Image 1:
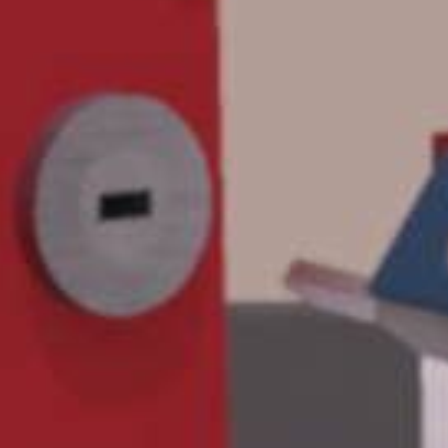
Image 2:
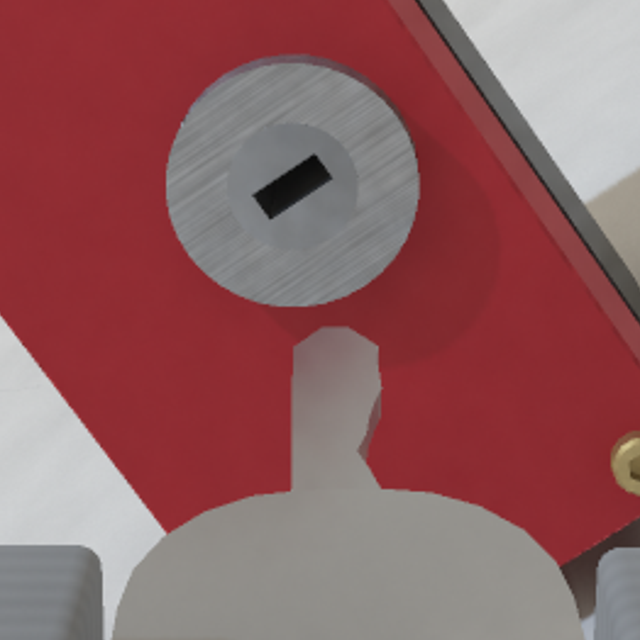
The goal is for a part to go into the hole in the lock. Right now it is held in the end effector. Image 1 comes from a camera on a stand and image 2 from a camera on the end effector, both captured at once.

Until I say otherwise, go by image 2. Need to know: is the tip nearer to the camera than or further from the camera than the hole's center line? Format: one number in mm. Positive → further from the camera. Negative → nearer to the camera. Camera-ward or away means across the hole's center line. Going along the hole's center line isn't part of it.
+4
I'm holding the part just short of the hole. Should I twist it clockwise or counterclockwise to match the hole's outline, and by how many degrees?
Counterclockwise, 35 degrees.
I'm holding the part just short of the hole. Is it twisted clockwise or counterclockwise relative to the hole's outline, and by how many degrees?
Clockwise, 35 degrees.
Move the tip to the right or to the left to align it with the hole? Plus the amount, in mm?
5 mm left
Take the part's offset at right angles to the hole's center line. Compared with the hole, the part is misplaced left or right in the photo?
Right
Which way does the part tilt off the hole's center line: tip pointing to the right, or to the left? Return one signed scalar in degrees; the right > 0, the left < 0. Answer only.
-3
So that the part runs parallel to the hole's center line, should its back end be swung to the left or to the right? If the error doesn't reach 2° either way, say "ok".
Left
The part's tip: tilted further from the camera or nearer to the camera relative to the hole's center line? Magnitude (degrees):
6° nearer
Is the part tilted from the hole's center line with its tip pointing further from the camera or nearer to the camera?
Nearer
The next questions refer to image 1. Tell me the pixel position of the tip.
(290, 278)
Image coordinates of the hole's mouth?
(124, 205)
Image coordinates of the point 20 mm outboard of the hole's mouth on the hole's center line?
(246, 215)
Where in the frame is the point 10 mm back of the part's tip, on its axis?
(356, 296)
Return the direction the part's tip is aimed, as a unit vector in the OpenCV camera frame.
[-0.46, -0.18, 0.87]
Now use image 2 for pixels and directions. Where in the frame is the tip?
(334, 340)
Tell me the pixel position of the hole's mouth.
(292, 186)
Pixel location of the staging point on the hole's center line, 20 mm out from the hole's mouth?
(281, 261)
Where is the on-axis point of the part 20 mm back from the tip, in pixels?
(341, 496)
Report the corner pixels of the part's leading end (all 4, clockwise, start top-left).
(322, 327), (347, 327), (347, 353), (322, 354)
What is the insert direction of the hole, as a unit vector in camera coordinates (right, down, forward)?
[-0.01, -0.14, 0.99]
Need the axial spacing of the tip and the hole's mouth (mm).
25
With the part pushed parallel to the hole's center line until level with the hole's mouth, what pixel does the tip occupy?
(339, 232)
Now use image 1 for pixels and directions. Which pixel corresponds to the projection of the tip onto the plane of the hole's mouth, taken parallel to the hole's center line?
(134, 261)
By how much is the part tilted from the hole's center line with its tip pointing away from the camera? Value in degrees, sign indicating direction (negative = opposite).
+1
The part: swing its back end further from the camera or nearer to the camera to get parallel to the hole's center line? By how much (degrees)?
1° further
